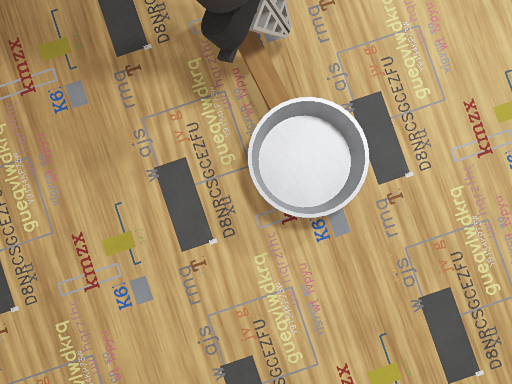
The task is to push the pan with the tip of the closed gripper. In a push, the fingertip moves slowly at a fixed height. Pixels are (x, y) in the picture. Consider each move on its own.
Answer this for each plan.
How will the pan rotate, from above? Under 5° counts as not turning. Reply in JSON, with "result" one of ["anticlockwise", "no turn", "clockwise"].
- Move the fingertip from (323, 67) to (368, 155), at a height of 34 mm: {"result": "clockwise"}
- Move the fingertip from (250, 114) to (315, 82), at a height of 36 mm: {"result": "clockwise"}
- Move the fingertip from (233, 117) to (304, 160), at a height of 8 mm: {"result": "anticlockwise"}
